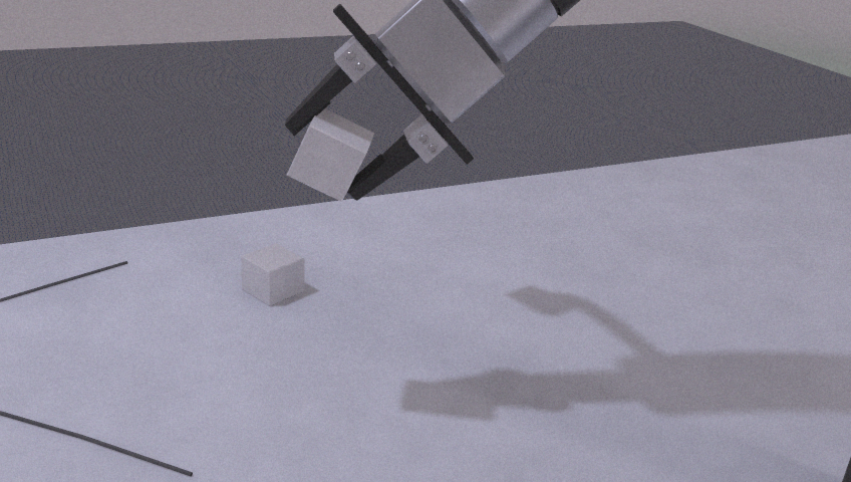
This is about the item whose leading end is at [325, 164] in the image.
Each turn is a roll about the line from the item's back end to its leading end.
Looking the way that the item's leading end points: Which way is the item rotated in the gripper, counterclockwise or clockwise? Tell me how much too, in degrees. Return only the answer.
clockwise, 23°
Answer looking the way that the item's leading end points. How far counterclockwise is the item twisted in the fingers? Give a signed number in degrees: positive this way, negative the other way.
-23
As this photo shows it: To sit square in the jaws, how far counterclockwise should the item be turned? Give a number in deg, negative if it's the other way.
-23
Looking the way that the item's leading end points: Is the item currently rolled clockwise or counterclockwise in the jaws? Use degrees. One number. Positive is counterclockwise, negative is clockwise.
-23
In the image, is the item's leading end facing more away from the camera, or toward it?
toward
